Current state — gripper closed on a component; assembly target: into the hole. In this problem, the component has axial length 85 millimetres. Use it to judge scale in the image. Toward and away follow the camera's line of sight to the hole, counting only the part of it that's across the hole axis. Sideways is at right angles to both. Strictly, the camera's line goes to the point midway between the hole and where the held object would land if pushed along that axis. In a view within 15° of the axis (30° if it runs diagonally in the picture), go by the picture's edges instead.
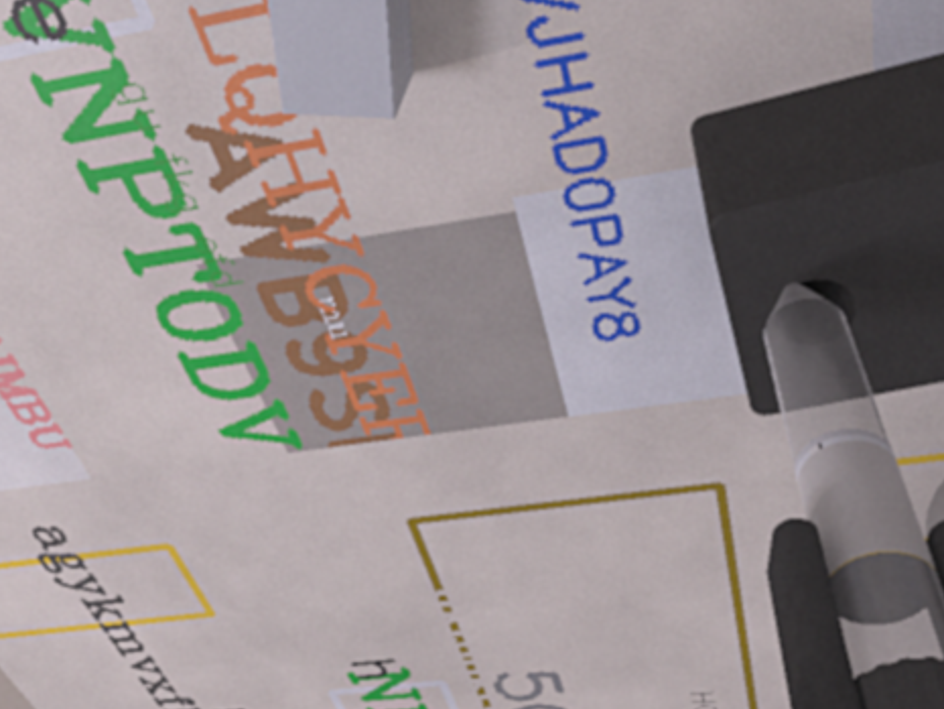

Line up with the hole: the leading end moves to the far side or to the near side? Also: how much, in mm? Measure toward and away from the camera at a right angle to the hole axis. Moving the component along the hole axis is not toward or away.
far side, 8 mm
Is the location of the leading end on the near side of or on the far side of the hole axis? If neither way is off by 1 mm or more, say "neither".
near side
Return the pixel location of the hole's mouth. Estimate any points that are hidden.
(814, 312)
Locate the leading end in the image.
(793, 291)
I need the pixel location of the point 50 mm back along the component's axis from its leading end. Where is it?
(857, 509)
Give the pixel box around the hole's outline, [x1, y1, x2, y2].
[774, 279, 856, 344]
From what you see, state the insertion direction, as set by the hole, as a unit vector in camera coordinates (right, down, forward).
[0.05, -0.58, 0.81]
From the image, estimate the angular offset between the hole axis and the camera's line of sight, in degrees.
37°
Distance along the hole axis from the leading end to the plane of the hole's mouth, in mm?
4 mm
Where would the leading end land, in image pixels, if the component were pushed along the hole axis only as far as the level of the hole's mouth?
(790, 279)
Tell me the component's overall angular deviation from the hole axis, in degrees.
0°
